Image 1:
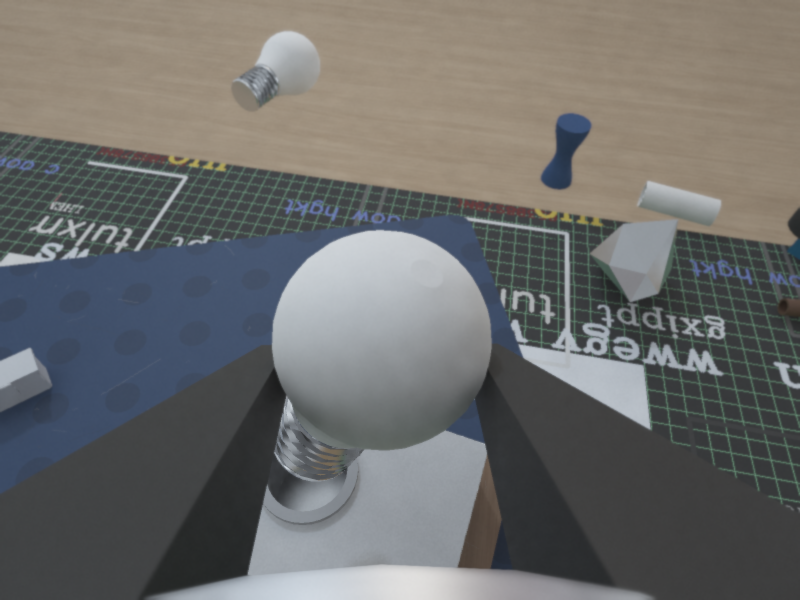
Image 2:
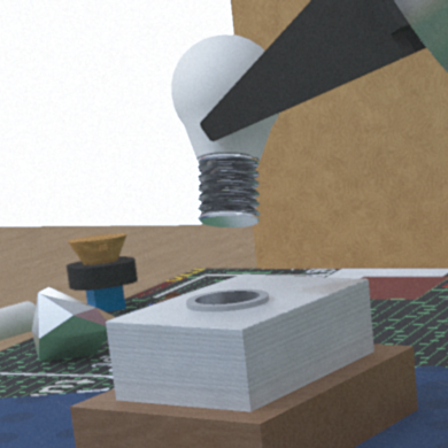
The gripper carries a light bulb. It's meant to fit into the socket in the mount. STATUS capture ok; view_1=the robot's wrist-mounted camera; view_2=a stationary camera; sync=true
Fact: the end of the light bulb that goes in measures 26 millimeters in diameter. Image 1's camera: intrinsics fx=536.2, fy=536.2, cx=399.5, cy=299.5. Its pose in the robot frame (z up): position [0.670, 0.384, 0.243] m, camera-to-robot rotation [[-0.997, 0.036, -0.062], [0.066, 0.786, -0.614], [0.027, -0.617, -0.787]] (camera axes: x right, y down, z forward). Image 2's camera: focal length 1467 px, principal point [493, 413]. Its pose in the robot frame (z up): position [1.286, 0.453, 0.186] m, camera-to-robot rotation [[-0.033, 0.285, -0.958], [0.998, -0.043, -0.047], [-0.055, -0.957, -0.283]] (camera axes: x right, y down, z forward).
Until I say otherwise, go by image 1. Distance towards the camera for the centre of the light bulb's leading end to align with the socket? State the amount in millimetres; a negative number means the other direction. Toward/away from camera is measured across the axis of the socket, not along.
-4.2
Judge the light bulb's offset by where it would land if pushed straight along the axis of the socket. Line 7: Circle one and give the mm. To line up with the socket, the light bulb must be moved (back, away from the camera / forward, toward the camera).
Back, away from the camera, 4.2 mm
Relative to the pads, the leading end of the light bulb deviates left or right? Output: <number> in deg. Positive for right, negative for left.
-21.0
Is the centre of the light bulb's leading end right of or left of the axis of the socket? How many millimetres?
right, 4.5 mm
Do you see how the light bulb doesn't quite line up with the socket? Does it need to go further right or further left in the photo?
It needs to go further left.
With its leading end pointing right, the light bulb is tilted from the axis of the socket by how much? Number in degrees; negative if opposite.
-19.9
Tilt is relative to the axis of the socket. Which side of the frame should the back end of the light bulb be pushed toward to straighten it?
Left
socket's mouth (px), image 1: [307, 469]
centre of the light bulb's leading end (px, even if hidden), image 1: [314, 439]
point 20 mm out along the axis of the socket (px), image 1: [299, 446]
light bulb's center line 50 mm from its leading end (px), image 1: [374, 350]
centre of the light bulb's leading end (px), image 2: [229, 221]
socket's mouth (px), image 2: [227, 297]
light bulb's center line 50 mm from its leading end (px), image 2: [227, 103]
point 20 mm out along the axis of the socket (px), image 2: [222, 250]
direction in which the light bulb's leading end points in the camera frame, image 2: [0.03, 1.00, -0.08]
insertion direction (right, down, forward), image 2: [0.06, 0.96, 0.28]
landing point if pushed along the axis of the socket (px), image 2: [236, 294]
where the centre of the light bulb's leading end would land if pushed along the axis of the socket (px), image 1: [323, 477]
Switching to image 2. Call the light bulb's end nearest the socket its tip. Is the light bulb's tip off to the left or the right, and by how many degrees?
The left, 5.2°
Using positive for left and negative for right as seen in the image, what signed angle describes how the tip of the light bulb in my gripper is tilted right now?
5.2°
